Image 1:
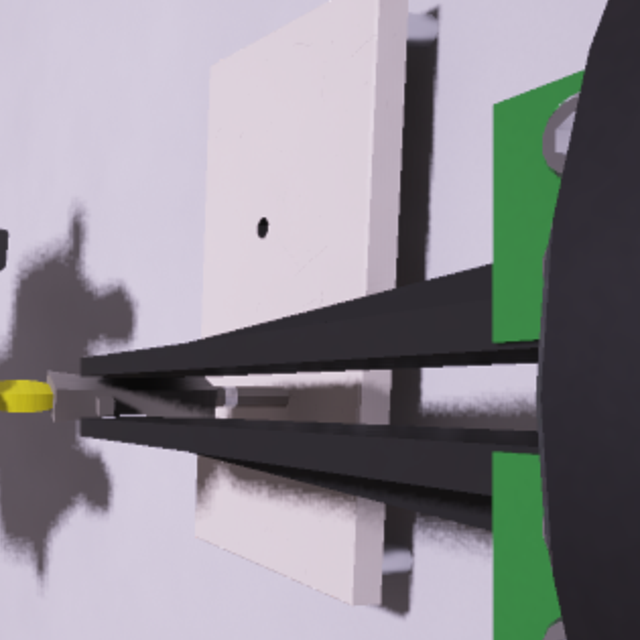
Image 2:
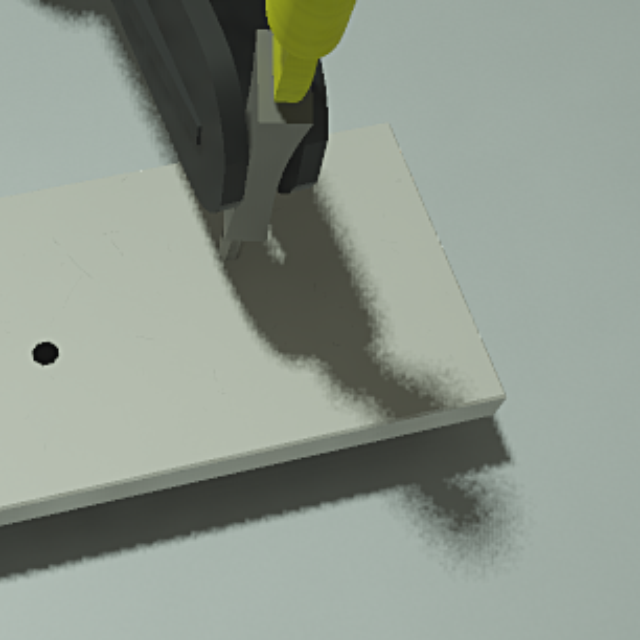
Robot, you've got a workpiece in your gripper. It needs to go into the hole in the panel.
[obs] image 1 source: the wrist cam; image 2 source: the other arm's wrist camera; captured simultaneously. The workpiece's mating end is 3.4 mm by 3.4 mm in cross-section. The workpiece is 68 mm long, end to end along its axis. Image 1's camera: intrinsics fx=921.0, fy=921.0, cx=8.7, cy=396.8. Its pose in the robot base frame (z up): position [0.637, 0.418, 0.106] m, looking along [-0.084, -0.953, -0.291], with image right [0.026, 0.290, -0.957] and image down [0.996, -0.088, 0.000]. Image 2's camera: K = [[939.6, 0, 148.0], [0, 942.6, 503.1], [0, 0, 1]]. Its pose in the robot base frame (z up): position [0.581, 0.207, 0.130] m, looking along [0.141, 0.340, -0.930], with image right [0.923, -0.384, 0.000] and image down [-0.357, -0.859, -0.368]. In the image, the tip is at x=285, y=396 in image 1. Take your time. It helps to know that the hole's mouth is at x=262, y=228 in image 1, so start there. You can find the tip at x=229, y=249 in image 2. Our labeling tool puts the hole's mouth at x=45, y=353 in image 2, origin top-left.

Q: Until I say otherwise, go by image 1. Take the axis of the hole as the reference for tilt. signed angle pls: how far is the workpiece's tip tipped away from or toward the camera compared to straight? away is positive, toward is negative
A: -11°

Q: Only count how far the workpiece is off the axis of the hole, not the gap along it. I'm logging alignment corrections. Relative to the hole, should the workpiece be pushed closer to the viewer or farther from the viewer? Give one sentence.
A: It should be pushed farther from the viewer.

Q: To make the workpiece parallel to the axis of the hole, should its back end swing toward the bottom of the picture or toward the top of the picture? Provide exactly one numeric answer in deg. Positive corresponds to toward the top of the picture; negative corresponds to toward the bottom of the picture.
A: 1

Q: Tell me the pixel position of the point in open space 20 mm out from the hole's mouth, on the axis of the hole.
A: x=161, y=221

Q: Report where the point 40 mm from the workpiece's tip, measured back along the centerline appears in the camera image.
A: x=54, y=396

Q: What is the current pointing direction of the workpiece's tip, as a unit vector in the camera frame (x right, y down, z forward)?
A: [1.00, 0.00, 0.09]

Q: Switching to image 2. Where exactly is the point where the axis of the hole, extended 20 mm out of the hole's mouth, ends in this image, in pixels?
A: x=28, y=268

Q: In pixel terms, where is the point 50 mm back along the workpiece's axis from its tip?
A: x=304, y=13

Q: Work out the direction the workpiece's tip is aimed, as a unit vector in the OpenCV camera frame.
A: [-0.06, 0.18, 0.98]

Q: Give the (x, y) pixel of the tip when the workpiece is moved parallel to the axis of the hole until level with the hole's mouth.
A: x=229, y=253

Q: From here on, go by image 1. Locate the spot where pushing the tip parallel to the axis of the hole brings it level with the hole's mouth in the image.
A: x=289, y=396

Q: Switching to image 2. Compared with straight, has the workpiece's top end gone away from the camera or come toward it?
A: Toward

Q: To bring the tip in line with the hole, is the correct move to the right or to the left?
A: left

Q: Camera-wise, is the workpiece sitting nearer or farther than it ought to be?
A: farther
